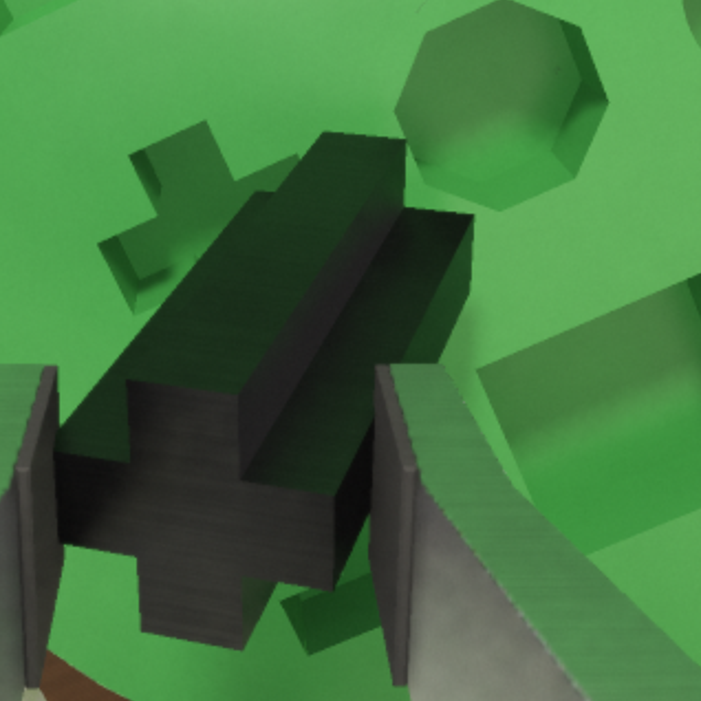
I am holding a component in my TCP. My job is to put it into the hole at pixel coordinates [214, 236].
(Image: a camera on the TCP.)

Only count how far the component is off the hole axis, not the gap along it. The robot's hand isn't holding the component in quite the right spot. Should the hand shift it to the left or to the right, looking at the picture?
It should shift it to the left.
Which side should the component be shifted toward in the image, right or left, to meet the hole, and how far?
Left, 19.5 mm
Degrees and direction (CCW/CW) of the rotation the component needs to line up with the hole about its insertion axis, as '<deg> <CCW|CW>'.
25.0 CCW
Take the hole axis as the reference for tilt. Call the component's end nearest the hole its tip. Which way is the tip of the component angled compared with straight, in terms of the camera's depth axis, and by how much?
Toward the camera, 5.7°
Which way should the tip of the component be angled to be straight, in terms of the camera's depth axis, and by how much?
Away from the camera, 5.7°
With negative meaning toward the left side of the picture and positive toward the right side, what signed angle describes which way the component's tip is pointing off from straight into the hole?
+20.0°
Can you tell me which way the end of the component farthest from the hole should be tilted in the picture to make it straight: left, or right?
Right
